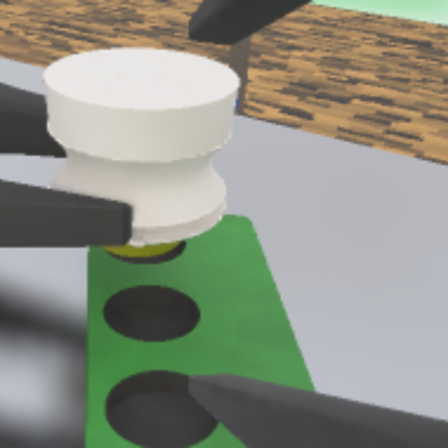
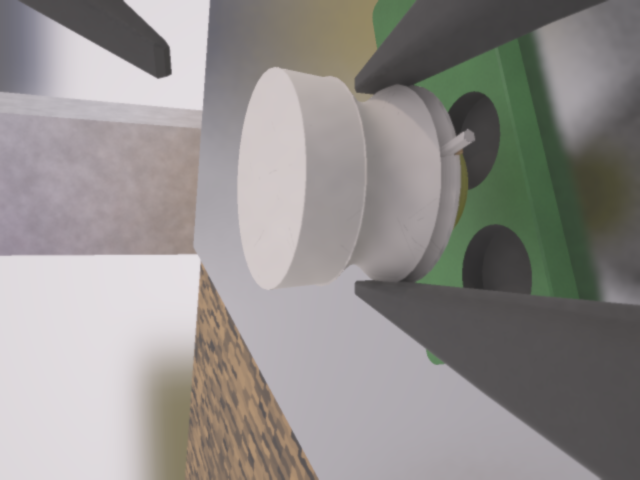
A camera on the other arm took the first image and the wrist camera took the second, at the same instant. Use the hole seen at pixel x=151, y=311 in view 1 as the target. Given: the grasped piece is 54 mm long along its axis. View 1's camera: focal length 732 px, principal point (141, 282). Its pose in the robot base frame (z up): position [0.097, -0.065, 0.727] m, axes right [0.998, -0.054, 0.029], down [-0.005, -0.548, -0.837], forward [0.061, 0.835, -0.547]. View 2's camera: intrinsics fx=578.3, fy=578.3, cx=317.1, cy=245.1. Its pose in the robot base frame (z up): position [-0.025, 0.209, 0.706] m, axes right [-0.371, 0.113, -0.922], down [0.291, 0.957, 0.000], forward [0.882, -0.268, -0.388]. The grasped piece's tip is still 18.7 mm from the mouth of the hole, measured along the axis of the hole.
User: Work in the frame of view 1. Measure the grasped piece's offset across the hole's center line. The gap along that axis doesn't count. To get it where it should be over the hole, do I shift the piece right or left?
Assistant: right
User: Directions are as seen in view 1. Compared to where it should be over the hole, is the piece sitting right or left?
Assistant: left
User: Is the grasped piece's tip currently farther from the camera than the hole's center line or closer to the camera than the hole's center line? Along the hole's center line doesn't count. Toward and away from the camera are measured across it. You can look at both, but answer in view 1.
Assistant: Farther
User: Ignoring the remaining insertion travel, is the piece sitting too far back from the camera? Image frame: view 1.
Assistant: Yes.
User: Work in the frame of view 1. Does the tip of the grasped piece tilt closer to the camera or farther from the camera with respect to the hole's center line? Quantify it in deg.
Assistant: 0°
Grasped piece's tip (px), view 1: (136, 234)
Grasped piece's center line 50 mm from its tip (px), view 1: (141, 88)
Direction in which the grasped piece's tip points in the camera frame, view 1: [-0.03, 0.84, 0.55]
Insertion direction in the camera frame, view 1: [-0.03, 0.84, 0.55]
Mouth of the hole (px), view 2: (467, 141)
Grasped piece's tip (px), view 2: (436, 188)
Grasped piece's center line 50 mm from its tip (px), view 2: (279, 181)
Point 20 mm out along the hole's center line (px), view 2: (415, 137)
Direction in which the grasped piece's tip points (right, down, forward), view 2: [0.92, 0.00, 0.39]
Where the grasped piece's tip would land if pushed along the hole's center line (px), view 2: (486, 190)
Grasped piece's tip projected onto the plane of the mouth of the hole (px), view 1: (135, 280)
